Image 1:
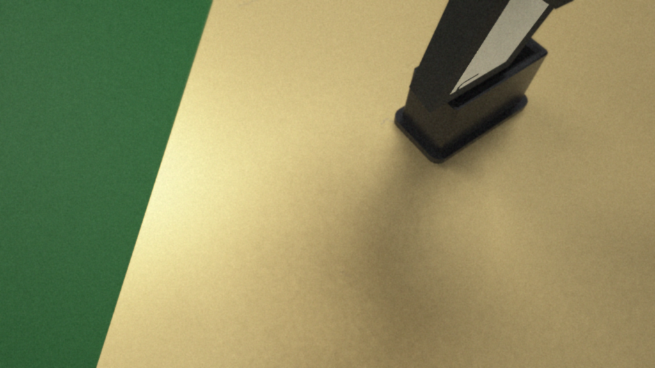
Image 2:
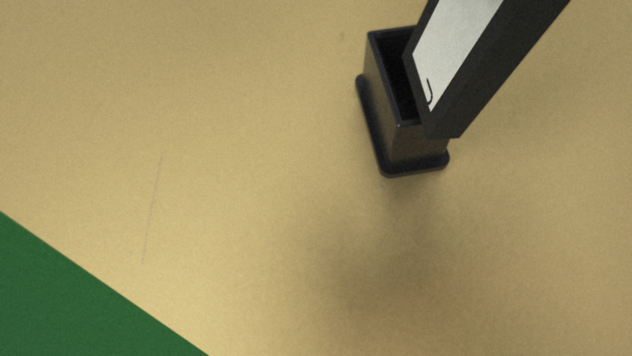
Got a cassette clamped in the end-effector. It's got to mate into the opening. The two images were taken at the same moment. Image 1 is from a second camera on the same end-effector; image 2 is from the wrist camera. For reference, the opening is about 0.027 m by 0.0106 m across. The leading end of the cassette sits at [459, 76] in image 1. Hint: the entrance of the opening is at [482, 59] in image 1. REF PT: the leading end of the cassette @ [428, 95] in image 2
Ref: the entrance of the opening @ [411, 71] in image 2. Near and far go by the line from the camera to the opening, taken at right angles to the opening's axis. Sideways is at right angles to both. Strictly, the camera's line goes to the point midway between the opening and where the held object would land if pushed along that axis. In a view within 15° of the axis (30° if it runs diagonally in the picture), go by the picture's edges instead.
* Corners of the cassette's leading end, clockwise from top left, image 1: [408, 87], [488, 41], [509, 66], [429, 113]
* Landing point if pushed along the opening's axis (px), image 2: [427, 99]
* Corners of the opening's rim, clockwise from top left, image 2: [377, 35], [416, 30], [448, 110], [405, 117]
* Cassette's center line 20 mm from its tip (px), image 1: [494, 21]

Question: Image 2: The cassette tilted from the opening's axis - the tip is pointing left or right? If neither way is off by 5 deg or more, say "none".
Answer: Left

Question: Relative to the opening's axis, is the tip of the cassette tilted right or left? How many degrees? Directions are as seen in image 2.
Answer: Left, 10 deg
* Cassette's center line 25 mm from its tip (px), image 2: [479, 12]
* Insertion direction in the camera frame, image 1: [-0.02, 0.48, 0.88]

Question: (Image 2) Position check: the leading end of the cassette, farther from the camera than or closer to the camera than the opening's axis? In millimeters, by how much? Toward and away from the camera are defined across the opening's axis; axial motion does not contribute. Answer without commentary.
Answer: Closer, 7.6 mm

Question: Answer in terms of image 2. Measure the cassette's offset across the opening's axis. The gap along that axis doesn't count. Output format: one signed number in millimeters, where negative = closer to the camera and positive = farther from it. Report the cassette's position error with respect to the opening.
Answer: -7.6
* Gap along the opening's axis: 1.4 mm
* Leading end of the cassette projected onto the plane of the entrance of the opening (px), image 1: [458, 80]

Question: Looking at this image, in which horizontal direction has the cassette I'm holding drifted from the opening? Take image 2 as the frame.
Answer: To the right.
